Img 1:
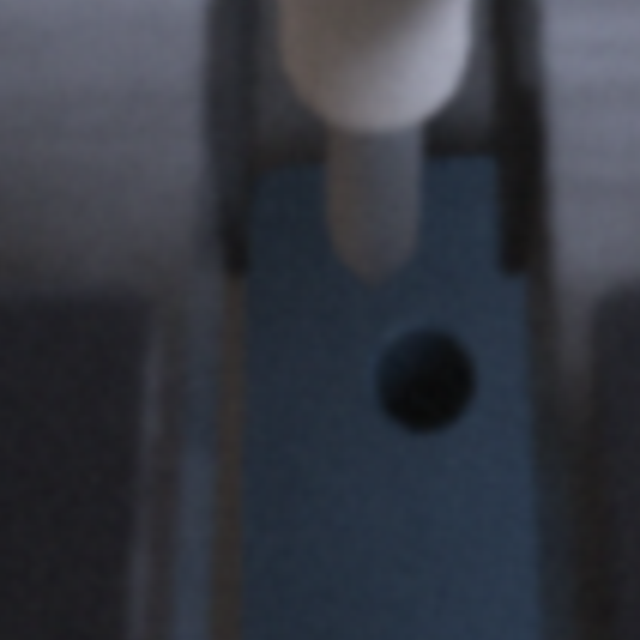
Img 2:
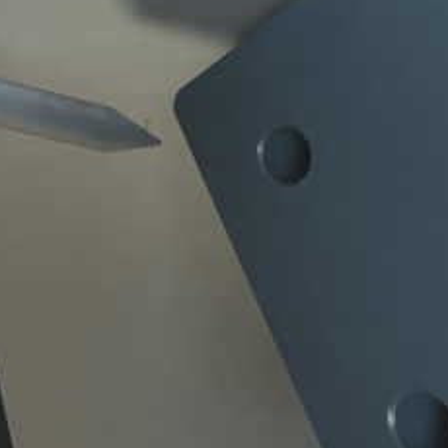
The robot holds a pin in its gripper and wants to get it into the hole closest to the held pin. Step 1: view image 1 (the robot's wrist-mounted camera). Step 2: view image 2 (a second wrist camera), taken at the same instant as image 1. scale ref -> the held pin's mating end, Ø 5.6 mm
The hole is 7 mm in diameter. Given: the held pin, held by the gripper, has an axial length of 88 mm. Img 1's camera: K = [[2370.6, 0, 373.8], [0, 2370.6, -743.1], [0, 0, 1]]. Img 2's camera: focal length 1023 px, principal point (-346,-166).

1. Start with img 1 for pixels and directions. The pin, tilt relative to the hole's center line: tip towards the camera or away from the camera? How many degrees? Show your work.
If it were straight, the pin would be seen about 21° from end-on
It's seen about 22° from end-on
Its rear end leans 22 - 21 = 1° away from the camera, so its tip points towards the camera
Final answer: Towards, 1 degree

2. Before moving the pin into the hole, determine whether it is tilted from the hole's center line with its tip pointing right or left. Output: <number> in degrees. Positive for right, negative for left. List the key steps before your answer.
Tip at (374,282)
30 mm back along its center line: (374,70)
If it were straight, that would be at (355,75)
The difference has a component of 19.5 px right
At about 17.48 px/mm, that's 19.5 / 17.48 = 1.1 mm
Its rear end leans asin(1.1 / 30) = 2° that way, so its tip points left
Final answer: -2
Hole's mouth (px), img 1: (422,376)
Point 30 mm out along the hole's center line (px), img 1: (411,200)
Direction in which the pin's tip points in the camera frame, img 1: [0.00, 0.71, 0.70]
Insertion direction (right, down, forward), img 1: [0.04, 0.70, 0.71]
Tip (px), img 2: (158,142)
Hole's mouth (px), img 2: (283,154)
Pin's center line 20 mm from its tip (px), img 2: (27,109)
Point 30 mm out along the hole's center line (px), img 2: (90,113)
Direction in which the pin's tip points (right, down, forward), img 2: [0.92, 0.28, 0.28]
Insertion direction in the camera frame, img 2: [0.93, 0.25, 0.26]
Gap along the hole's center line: 17.5 mm
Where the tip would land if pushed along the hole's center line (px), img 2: (267,165)
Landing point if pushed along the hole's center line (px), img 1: (383,378)
